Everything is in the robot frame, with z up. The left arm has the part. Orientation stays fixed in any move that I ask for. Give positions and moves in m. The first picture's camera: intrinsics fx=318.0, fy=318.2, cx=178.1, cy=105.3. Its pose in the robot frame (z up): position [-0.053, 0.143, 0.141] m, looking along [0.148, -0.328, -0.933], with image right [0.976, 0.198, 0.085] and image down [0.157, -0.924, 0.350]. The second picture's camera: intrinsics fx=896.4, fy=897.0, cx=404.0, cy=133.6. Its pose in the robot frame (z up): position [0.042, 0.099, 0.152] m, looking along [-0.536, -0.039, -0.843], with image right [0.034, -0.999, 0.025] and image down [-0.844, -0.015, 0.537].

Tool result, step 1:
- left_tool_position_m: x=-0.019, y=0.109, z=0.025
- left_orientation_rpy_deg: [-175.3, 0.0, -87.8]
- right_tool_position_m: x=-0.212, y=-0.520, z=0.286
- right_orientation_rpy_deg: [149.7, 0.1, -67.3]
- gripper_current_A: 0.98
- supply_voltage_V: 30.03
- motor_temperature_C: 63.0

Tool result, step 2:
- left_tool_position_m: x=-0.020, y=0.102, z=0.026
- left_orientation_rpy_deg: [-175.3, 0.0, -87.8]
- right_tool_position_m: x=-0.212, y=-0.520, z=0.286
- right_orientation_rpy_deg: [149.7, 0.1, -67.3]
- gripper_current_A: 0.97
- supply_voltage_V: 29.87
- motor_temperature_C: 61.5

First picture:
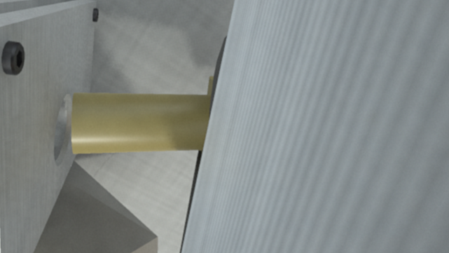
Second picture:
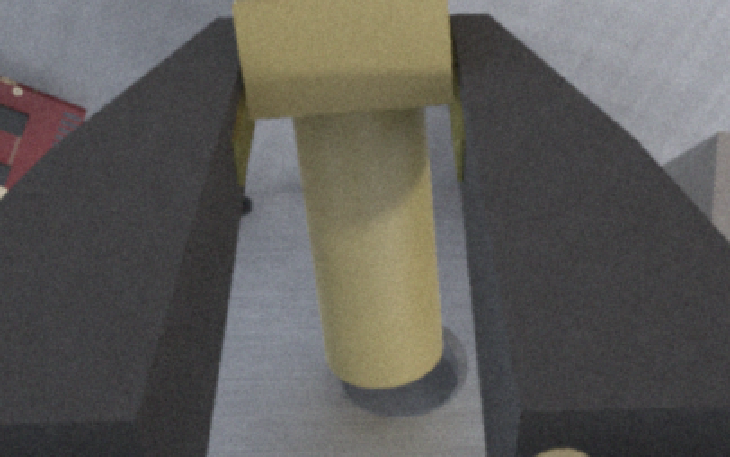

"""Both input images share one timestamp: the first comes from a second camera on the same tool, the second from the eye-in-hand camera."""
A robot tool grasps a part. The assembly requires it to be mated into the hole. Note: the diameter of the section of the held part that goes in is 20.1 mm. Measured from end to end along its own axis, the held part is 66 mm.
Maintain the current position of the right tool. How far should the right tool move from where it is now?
x=0.000, y=0.000, z=0.000
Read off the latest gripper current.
0.97 A
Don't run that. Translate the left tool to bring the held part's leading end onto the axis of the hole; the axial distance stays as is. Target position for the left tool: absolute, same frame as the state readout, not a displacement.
x=-0.020, y=0.099, z=0.027
